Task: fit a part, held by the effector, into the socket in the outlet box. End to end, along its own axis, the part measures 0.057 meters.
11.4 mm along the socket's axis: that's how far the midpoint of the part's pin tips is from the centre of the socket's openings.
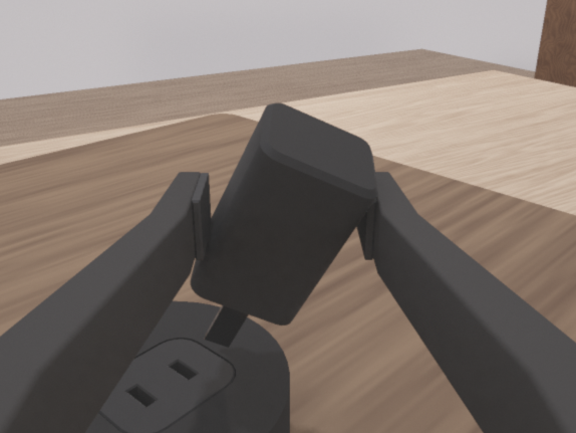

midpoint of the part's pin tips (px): (219, 322)
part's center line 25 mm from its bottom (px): (259, 254)

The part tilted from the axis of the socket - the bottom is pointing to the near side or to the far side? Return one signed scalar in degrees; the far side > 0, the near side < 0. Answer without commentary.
18

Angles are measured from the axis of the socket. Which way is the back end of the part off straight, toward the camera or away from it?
Toward the camera, by 18°.

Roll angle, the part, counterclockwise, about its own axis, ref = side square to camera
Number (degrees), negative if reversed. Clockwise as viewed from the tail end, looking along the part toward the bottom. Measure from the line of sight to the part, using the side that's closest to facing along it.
15

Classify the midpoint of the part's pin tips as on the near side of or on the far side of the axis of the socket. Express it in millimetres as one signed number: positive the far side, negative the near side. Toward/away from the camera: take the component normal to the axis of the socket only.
5.9

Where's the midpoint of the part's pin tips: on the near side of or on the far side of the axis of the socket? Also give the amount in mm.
far side, 5.9 mm

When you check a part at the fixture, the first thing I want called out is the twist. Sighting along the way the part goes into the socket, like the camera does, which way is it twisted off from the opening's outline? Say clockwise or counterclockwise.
counterclockwise
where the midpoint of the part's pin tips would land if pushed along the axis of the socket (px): (221, 359)
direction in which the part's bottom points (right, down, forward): [-0.42, 0.73, 0.54]
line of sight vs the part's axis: 44°
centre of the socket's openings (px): (162, 381)
